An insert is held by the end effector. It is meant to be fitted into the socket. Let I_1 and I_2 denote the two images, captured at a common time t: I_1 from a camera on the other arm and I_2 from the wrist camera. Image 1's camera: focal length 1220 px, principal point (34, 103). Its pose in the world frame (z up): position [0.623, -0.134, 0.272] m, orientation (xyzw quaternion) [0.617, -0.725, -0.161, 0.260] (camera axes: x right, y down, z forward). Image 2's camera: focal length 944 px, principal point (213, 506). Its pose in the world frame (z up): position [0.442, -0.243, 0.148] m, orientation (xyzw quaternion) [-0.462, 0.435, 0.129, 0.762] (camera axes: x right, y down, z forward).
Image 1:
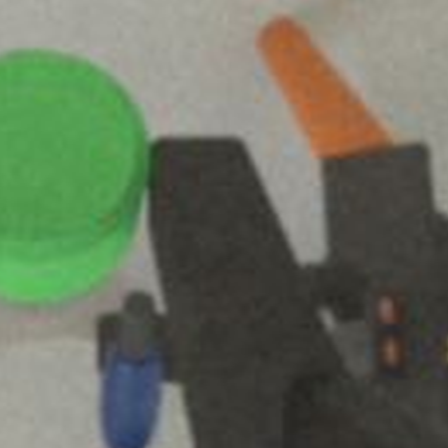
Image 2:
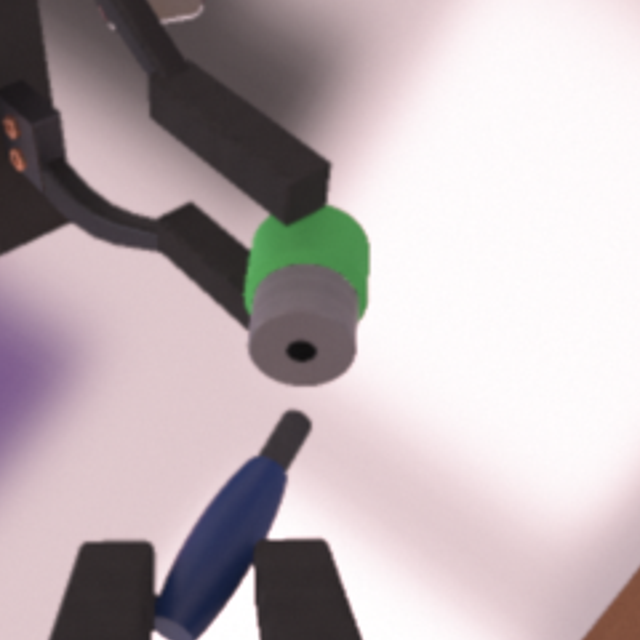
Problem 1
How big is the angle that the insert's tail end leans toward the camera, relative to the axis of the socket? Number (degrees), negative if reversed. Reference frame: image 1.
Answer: 19.8
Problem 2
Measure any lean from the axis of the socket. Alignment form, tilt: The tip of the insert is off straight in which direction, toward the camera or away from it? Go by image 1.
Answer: The tip is off straight by 19.8° away from the camera.
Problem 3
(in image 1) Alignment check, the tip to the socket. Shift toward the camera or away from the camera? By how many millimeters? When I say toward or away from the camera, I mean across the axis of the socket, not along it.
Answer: Toward, 2.1 mm
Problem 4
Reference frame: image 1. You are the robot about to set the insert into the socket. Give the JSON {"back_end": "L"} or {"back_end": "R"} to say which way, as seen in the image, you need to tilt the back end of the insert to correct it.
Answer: {"back_end": "L"}
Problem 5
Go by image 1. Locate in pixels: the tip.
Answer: (139, 303)
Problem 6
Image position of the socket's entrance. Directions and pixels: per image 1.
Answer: (34, 238)
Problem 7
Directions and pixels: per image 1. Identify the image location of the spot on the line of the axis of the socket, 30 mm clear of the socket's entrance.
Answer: (34, 317)
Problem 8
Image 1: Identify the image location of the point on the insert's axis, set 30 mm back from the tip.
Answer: (126, 434)
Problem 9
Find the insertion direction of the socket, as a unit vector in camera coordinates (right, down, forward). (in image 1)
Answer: [0.00, -0.43, -0.90]
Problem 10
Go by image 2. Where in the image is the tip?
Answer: (297, 420)
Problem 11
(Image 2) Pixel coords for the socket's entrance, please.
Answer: (301, 351)
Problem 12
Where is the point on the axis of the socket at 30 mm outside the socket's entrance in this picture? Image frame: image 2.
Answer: (286, 514)
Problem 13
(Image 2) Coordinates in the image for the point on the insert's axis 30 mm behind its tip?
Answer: (185, 609)
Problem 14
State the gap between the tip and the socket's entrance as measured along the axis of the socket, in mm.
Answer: 24.4 mm
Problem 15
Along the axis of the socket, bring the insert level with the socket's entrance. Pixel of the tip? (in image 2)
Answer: (309, 288)
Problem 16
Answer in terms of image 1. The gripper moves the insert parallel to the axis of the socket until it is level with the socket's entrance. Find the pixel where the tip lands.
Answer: (158, 236)
